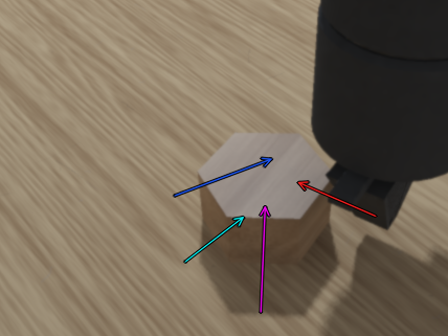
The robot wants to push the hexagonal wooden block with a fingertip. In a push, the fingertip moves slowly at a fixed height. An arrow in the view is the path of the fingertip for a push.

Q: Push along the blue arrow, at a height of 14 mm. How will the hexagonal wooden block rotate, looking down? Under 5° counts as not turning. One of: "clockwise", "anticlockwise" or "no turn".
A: clockwise
